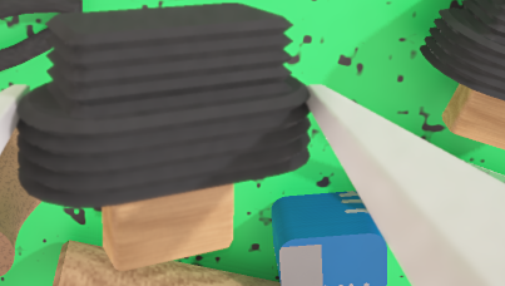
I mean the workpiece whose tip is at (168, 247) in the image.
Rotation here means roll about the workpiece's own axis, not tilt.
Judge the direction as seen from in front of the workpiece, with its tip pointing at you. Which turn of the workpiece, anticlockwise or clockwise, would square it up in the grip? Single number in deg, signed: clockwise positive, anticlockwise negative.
-22
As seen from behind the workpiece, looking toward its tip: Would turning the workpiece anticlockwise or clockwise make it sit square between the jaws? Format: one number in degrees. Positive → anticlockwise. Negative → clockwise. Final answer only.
-22
